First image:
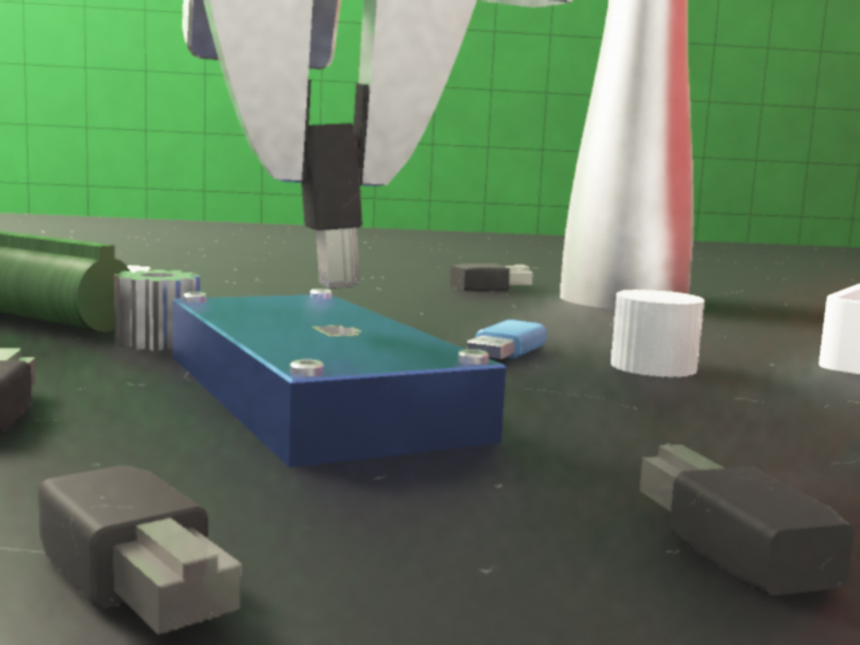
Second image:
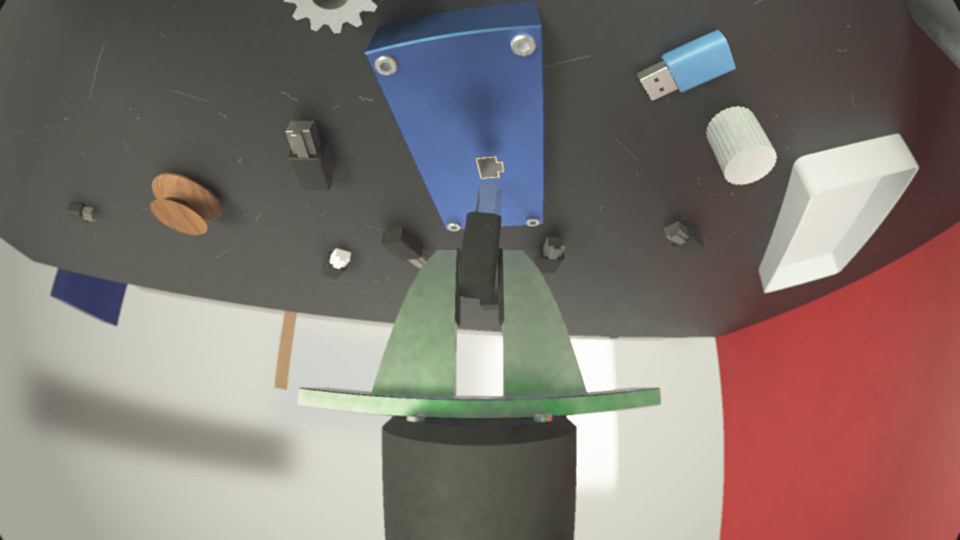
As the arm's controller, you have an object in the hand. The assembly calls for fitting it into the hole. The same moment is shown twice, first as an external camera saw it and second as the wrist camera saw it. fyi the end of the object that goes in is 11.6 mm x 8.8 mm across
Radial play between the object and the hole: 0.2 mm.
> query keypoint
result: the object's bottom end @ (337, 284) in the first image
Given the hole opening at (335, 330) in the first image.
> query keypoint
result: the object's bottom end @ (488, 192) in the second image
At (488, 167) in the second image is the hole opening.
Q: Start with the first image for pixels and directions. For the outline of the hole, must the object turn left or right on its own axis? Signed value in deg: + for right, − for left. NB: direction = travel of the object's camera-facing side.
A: 8.6

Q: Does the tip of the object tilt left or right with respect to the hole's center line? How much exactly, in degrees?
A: Right, 5.6°

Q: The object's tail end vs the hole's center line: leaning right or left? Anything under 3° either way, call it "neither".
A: Left

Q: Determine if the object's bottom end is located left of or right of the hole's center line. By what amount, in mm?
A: Right, 0.1 mm

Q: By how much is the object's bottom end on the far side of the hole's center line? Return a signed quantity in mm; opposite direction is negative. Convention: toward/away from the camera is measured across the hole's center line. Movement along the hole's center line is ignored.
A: -0.2
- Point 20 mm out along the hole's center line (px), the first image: (337, 254)
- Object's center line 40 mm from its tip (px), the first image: (326, 126)
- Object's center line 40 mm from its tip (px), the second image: (476, 289)
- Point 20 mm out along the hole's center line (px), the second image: (488, 208)
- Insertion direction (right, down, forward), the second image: [0.01, -0.92, 0.39]
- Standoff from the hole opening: 12.1 mm
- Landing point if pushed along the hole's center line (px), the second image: (488, 168)
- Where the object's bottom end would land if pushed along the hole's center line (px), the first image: (335, 331)
